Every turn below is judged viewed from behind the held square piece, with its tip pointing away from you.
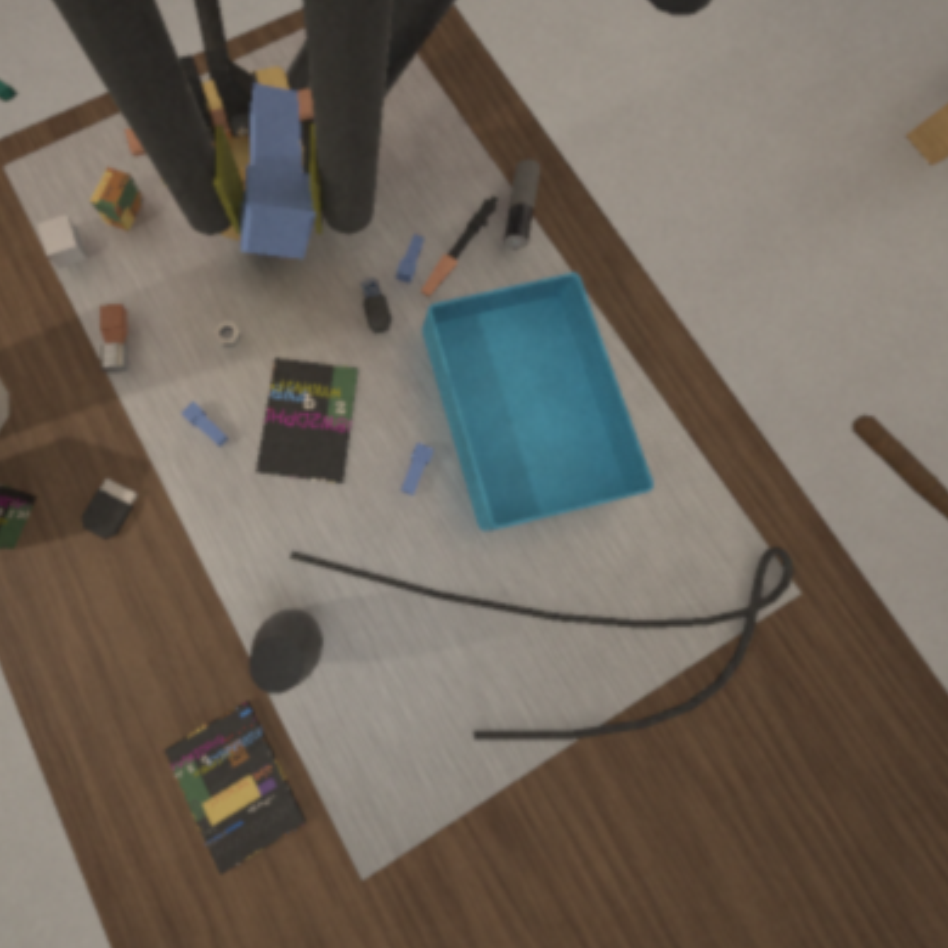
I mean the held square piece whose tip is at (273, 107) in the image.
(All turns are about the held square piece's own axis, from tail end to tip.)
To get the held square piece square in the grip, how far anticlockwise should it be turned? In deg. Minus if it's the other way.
15
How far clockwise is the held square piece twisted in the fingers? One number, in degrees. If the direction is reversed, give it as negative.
15
